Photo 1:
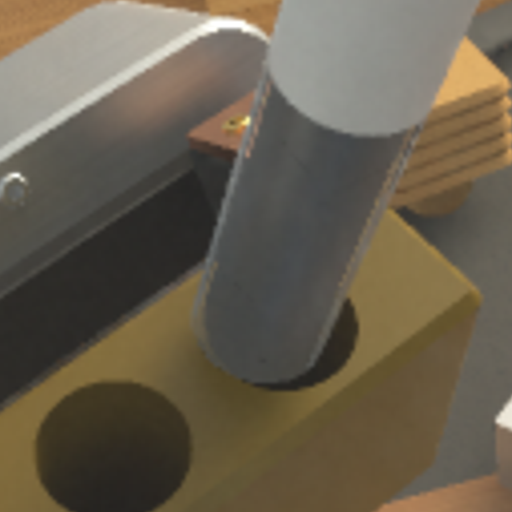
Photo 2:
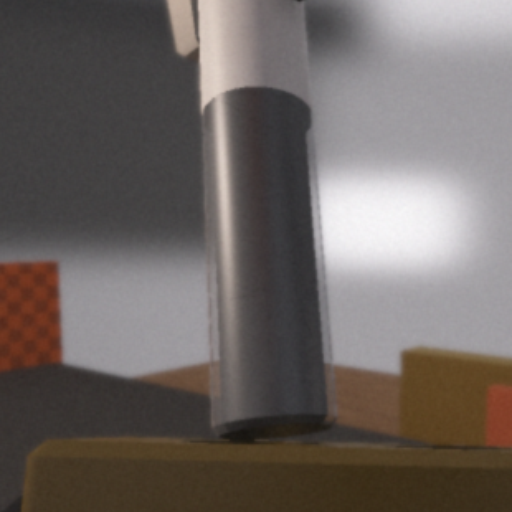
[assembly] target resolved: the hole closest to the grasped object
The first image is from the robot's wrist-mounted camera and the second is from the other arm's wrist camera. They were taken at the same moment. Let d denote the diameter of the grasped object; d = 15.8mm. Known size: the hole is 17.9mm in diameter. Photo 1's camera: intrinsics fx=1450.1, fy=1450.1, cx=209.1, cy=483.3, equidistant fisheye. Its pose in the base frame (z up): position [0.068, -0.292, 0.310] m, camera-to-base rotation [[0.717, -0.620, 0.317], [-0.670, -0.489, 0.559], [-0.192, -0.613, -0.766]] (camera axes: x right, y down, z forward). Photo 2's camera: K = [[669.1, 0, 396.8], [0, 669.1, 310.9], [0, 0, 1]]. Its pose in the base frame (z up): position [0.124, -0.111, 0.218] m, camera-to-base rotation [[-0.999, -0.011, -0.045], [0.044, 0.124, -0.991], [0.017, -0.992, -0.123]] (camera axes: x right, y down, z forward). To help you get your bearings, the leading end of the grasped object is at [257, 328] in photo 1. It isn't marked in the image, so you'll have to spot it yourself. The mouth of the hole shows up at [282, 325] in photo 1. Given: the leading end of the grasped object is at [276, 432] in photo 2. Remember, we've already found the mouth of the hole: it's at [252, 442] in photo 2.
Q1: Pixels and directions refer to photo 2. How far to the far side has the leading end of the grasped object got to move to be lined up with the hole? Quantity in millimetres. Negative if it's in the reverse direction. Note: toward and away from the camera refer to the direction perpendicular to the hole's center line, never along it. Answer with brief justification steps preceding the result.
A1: Photo 2: leading end at [276, 432], hole at [252, 442]
Photo 1: leading end at [257, 328], hole at [282, 325]
Let g be the gap along the axis, d the offset away from photo 2's camera, and s the offset to the right in photo 2
s ≈ 2.9 mm
In photo 2 it looks 1.3 mm out along the axis: 1.0 g + 0.03 d = 1.3
In photo 1 it looks -2.9 mm across the axis (right is positive): 0.84 d - 0.54 s = -2.9
Solving: g = 1.3 mm, d = -1.6 mm
So: 1.6
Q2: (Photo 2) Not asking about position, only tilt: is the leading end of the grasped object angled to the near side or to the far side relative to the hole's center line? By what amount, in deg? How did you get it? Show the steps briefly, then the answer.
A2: Leading end at [276, 432]
50 mm back along its center line: [256, 91]
If it were straight, that would be at [296, 68]
The difference has a component of 22.6 px to the far side
At about 3.46 px/mm, that's 22.6 / 3.46 = 6.5 mm
Its back end leans asin(6.5 / 50) = 7° that way, so its leading end points to the near side
So: Near side, 7 degrees
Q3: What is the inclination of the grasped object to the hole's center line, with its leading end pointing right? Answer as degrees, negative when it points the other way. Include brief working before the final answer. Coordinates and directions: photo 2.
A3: Leading end at [276, 432]
50 mm back along its center line: [256, 91]
If it were straight, that would be at [296, 68]
The difference has a component of 38.4 px left
At about 7.11 px/mm, that's 38.4 / 7.11 = 5.4 mm
Its back end leans asin(5.4 / 50) = 6° that way, so its leading end points right
So: 6
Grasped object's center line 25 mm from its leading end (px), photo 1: [304, 200]
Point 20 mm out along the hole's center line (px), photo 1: [289, 225]
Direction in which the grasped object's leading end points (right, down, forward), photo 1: [-0.17, 0.43, 0.89]
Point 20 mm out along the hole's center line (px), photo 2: [261, 289]
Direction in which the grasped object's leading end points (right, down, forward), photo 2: [0.11, 0.96, -0.27]
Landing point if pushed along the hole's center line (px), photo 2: [275, 443]
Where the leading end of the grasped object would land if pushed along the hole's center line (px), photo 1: [257, 334]
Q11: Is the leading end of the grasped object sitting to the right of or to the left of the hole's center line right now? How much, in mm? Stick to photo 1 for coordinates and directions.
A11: Left, 2.9 mm
